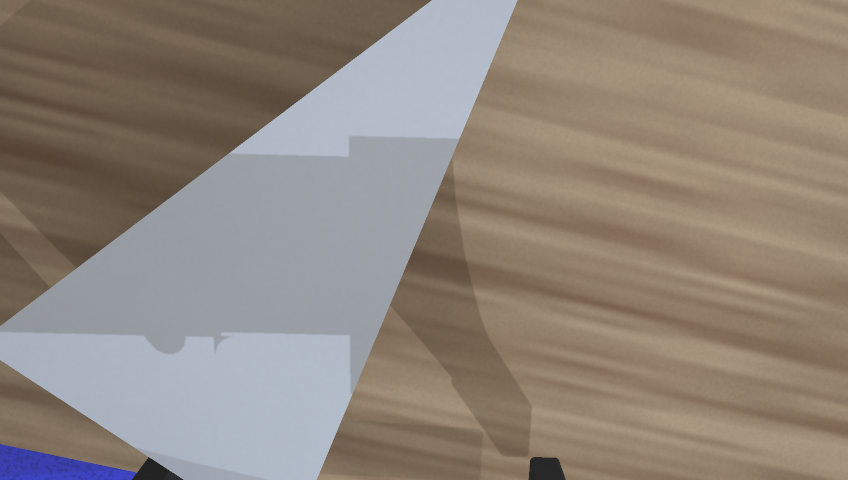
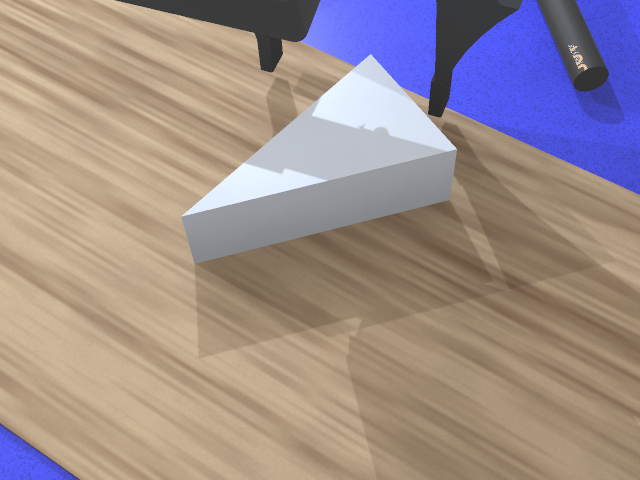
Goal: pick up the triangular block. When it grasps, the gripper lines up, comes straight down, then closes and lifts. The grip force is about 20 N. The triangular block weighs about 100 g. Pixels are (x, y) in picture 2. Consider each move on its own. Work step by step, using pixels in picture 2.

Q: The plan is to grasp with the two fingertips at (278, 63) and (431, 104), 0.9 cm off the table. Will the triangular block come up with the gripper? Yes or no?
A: Way in: clear.
The fingers overlap it by 2.5 cm from their tips.
They only catch its edge, so the first finger pushes it aside.
Answer: No

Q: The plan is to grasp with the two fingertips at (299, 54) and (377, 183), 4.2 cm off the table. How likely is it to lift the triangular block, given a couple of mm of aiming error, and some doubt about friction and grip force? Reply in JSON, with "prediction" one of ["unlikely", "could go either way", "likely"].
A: Way in: clear.
Between the pads: nothing. They close 0.8 cm short of it.
Answer: {"prediction": "unlikely"}

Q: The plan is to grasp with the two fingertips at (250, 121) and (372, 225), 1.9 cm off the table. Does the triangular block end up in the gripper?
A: Way in: clear.
The fingers overlap it by 1.5 cm from their tips.
Width at the pads: 3.6 cm
Once gripped, the pads press on it about 15° from head-on.
Weight: about 100 g
Center of mass: (339, 163), 1.3 cm horizontally from the middle of where it's gripped
The pads can hold that.
Answer: Yes.

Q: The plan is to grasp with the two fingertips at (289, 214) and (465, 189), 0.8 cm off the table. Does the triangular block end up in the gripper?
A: Way in: a finger hits the triangular block at (272, 190).
Answer: No

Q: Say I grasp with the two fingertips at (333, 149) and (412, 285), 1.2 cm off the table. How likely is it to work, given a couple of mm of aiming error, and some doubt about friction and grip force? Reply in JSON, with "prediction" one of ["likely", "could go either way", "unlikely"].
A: Way in: a finger hits the triangular block at (313, 110).
Answer: {"prediction": "unlikely"}

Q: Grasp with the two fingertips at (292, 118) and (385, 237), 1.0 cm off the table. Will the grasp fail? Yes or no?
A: Way in: clear.
The fingers overlap it by 2.4 cm from their tips.
Width at the pads: 4.3 cm
Once gripped, the pads press on it about 15° from head-on.
Weight: about 100 g
Center of mass: (339, 163), 0.2 cm horizontally from the middle of where it's gripped
The pads can hold that.
Answer: No
